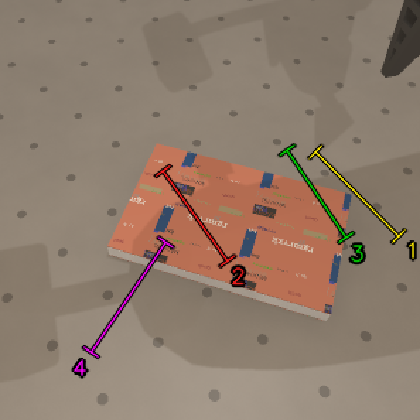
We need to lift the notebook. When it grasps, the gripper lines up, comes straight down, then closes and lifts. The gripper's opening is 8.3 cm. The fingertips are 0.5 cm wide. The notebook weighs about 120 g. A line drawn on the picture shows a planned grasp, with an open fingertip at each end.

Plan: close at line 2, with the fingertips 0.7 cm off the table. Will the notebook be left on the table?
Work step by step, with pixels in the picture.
Open fingertips: (162, 171) and (227, 261)
Way in: a finger hits the notebook at (157, 165).
Answer: Yes.
